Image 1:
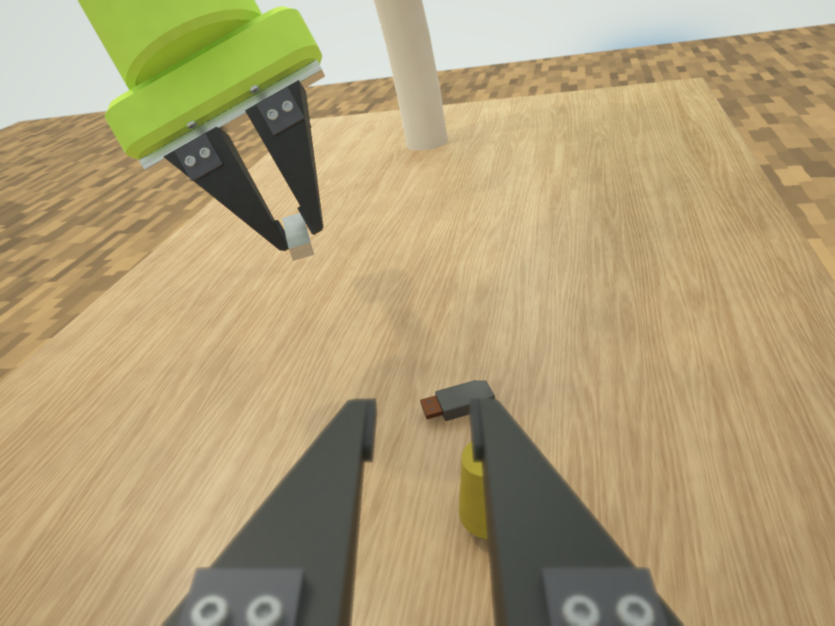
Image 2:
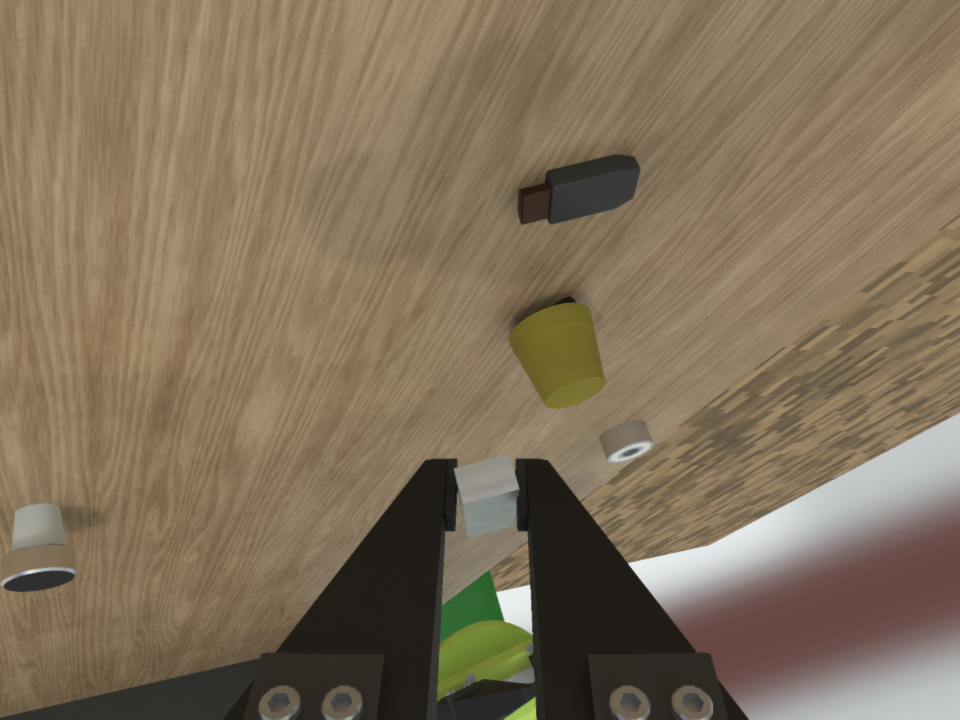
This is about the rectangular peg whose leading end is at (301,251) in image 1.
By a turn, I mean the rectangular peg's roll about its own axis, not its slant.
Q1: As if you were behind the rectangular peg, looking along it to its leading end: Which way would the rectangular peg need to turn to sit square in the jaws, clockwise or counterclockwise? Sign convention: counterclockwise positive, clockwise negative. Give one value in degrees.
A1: -15
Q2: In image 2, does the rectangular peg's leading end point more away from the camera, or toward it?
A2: away
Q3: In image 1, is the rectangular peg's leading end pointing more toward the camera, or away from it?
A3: toward
